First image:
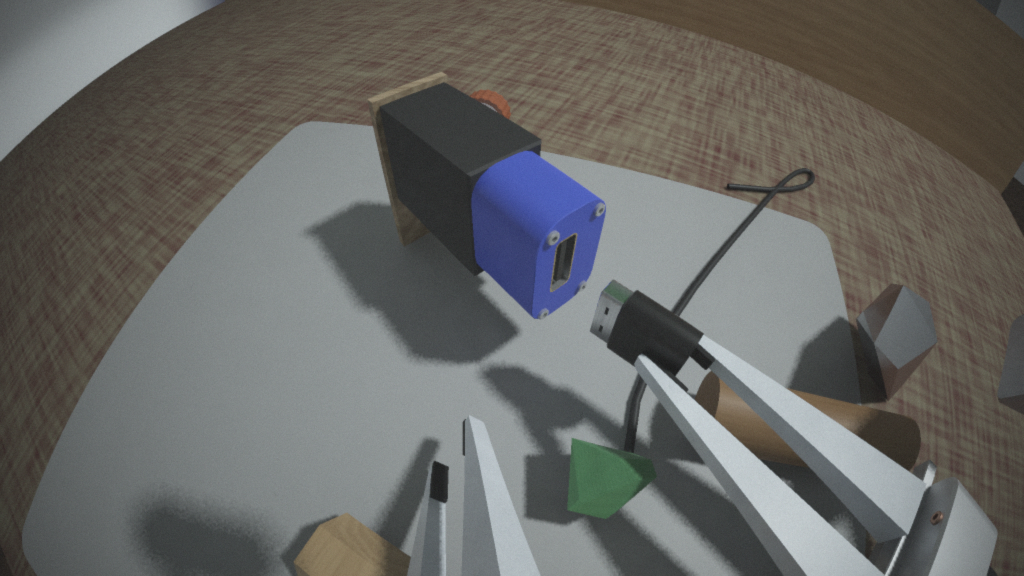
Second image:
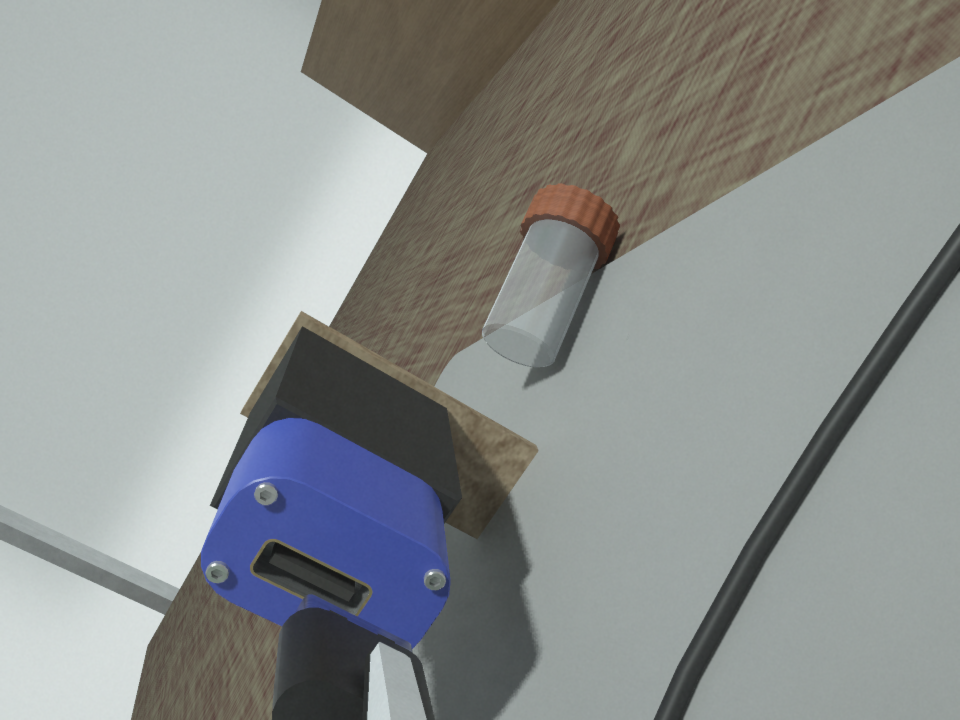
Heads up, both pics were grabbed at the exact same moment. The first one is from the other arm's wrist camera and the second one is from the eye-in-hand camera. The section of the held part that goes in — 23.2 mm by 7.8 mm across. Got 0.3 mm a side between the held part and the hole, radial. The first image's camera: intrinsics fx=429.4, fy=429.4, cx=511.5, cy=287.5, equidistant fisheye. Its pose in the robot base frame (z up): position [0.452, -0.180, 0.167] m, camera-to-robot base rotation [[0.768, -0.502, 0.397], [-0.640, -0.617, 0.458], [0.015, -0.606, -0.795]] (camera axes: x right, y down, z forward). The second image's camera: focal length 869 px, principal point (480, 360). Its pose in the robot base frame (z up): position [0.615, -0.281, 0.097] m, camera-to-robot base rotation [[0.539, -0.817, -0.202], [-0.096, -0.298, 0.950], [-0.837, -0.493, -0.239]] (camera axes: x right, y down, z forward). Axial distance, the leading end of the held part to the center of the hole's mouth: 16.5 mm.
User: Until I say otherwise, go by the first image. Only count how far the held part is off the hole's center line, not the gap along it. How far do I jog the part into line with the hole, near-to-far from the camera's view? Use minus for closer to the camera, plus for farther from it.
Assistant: -8.5 mm

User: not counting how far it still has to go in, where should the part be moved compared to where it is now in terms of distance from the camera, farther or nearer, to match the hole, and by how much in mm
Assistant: nearer, 8.5 mm

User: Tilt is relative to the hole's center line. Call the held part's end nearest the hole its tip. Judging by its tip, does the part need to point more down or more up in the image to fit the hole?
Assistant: up

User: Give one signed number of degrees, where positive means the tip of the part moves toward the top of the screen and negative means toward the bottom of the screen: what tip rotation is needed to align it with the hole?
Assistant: 8

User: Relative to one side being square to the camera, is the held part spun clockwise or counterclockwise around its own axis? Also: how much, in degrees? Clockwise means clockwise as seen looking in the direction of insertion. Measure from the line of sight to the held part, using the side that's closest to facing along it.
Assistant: Clockwise, 36°

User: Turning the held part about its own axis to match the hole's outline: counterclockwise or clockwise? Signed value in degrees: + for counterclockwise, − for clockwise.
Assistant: 0

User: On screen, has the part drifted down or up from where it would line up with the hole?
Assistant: Down

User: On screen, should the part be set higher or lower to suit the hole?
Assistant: higher

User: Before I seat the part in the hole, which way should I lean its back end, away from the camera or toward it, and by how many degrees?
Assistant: Toward the camera, by 5 degrees.

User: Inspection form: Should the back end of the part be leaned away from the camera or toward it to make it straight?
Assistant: The back end should be leaned 5° toward the camera.
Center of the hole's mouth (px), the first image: (563, 264)
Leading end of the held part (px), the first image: (600, 306)
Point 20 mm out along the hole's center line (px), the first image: (607, 302)
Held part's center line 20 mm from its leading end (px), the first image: (651, 340)
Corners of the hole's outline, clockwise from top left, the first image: (557, 245), (576, 232), (567, 280), (550, 292)
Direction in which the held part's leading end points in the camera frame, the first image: [-0.76, -0.53, 0.39]
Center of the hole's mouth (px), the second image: (311, 580)
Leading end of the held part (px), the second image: (350, 635)
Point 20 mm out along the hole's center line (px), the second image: (302, 639)
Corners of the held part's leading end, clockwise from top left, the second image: (307, 591), (414, 644), (392, 678), (285, 626)
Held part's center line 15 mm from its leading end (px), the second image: (353, 676)
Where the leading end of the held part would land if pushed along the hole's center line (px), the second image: (354, 587)
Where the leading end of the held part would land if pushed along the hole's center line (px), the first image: (566, 276)

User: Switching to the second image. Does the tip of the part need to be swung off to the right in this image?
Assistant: Yes.

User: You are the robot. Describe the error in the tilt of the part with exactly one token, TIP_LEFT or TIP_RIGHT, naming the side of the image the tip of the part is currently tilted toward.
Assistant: TIP_LEFT

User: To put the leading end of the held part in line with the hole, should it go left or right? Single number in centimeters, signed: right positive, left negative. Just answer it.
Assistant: -0.88

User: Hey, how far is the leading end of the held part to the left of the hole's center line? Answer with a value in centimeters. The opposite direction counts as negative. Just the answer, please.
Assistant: -0.88

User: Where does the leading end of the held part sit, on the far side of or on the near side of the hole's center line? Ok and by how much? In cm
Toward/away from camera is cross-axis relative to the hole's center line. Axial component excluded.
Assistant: Far side, 0.09 cm
